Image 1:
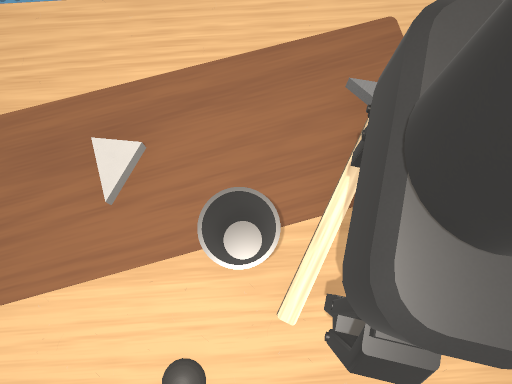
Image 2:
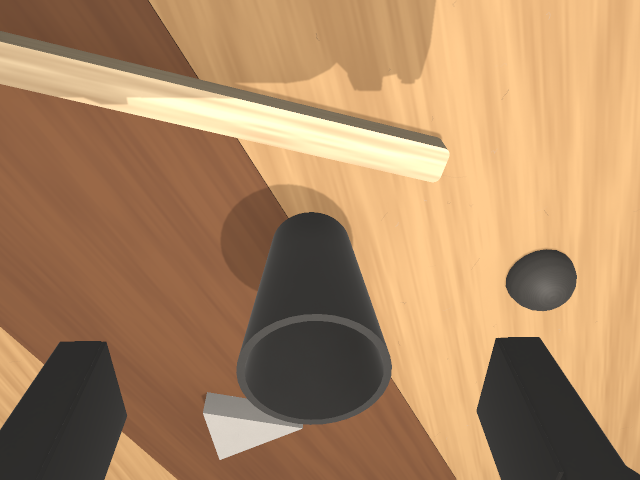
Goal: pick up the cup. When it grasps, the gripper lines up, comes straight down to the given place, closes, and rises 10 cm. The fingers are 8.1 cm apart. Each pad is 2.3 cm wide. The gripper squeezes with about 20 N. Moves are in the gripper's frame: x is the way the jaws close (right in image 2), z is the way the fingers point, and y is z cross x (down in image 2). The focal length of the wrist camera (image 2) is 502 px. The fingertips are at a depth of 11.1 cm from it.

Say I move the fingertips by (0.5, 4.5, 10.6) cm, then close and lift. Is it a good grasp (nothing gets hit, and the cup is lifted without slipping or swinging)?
No.

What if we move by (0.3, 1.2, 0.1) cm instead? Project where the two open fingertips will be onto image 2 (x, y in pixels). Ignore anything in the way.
(140, 413) and (486, 408)

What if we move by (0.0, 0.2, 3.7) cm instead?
(160, 285) and (444, 284)

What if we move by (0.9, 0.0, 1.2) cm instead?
(169, 341) and (504, 337)

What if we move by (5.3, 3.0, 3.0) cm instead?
(343, 371) and (604, 368)

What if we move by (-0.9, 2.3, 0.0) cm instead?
(100, 448) and (432, 442)

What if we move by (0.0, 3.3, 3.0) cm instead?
(169, 381) and (435, 378)

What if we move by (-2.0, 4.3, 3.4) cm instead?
(114, 393) and (367, 390)

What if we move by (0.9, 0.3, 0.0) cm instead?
(159, 389) and (521, 384)
